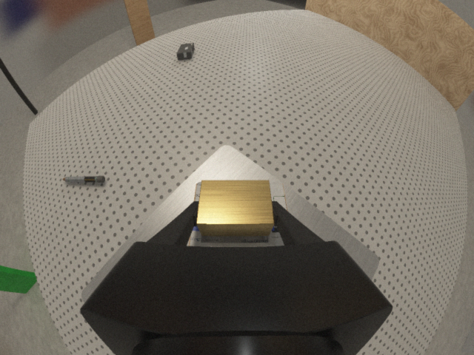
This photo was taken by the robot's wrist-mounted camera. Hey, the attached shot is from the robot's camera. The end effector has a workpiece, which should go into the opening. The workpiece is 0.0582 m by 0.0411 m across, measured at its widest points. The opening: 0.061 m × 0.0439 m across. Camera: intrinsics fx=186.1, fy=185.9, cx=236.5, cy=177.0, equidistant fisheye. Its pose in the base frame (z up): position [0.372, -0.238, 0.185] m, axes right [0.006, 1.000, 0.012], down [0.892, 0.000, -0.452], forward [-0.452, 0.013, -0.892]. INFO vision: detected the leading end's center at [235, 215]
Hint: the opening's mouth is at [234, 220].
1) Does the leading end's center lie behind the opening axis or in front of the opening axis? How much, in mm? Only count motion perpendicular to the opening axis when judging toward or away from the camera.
Behind, 3.0 mm
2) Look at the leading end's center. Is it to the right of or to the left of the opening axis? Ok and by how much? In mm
Right, 0.3 mm
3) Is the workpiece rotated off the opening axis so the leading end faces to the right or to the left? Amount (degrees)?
0 degrees
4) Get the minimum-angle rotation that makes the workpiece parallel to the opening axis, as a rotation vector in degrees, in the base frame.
[0, 0, 0]
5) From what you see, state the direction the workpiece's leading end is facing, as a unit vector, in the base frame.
[0.18, 0.00, -0.98]
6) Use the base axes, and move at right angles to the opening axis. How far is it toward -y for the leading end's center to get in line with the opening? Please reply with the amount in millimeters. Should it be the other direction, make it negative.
0.3
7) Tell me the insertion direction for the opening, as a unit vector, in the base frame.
[0.18, 0.00, -0.98]
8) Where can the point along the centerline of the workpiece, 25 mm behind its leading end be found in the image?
[235, 201]
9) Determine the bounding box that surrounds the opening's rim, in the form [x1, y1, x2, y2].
[200, 200, 269, 242]
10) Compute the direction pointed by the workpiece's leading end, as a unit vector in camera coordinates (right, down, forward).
[-0.01, 0.61, 0.79]
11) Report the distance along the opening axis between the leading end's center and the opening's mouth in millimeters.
4.8 mm
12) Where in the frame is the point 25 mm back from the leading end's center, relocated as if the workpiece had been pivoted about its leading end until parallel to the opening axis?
[235, 201]
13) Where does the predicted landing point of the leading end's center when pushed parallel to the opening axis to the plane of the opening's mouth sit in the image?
[235, 217]
